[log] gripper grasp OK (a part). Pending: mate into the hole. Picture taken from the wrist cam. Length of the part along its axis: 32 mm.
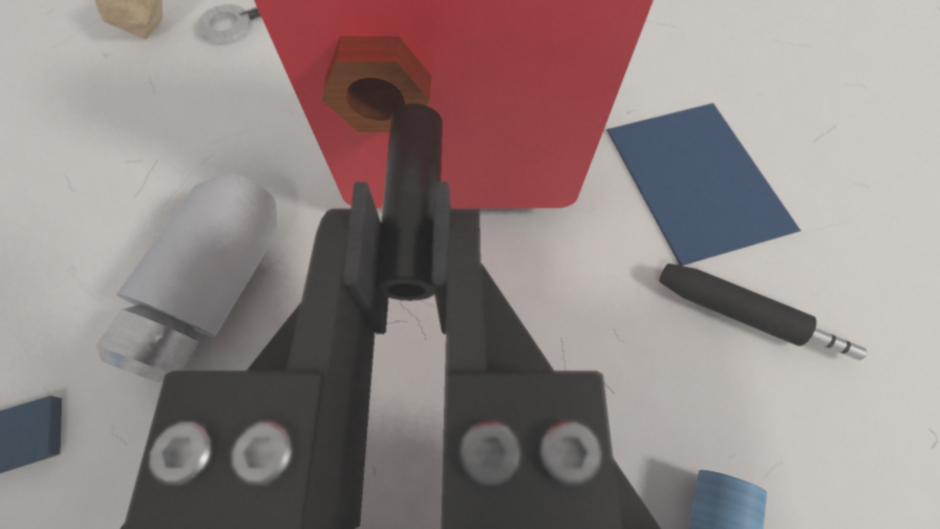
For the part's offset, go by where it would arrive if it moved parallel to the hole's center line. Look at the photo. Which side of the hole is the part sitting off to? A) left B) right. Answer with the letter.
B
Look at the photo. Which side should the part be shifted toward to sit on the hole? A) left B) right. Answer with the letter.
A
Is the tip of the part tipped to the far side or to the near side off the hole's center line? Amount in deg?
0°
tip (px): (416, 122)
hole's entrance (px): (375, 100)
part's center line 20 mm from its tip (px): (410, 220)
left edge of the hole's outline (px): (346, 96)
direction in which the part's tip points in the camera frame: [0.00, -0.91, 0.42]
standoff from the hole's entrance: 5 mm
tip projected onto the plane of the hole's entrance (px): (418, 100)
